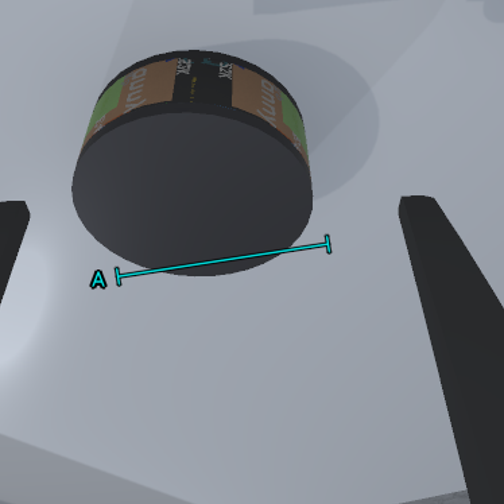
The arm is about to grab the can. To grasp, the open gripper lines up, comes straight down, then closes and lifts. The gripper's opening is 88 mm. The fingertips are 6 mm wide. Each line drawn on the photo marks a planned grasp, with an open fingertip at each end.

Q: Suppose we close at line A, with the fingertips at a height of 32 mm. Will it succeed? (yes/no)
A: no
